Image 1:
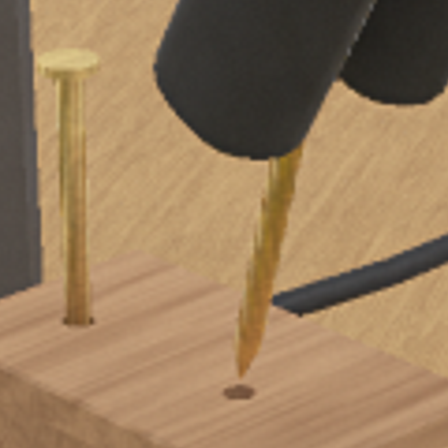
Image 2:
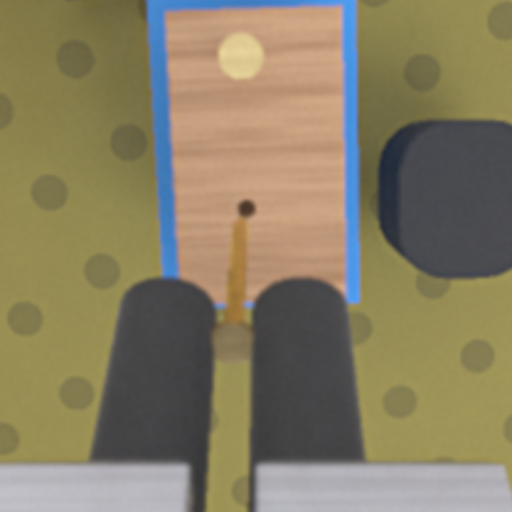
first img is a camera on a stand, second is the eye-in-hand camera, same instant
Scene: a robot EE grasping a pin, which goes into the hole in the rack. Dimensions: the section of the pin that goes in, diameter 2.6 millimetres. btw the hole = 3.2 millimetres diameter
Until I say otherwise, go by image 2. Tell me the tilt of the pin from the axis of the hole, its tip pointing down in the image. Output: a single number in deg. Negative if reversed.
-16
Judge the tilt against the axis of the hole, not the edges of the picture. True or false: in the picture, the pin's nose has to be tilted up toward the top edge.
False
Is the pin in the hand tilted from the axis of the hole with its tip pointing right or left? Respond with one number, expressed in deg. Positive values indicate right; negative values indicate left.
1
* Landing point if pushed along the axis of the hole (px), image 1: (240, 399)
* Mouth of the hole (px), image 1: (239, 392)
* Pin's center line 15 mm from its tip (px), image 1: (268, 242)
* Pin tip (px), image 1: (240, 378)
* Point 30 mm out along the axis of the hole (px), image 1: (238, 73)
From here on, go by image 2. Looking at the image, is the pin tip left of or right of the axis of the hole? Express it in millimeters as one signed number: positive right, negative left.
-1
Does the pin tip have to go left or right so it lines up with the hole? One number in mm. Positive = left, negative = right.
-1
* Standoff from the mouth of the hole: 2 mm
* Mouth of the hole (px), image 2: (246, 209)
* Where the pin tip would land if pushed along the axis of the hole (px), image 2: (241, 215)
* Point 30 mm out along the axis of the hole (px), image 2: (247, 234)
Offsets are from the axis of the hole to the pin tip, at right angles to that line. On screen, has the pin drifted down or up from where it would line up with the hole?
Down
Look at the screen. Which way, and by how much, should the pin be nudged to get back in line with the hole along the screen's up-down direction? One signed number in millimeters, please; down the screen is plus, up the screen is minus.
-1 mm
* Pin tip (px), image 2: (241, 217)
